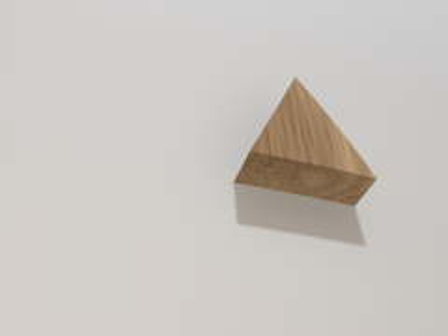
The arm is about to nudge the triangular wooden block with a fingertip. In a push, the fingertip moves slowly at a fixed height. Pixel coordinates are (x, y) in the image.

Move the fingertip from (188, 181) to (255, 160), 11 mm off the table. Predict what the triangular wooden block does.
It slides along with almost no turn.
